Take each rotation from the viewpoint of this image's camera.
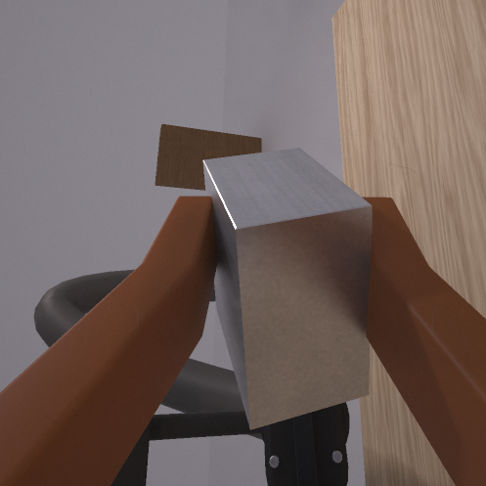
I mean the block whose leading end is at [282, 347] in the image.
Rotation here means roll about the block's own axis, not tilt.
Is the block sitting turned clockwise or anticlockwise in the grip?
anticlockwise
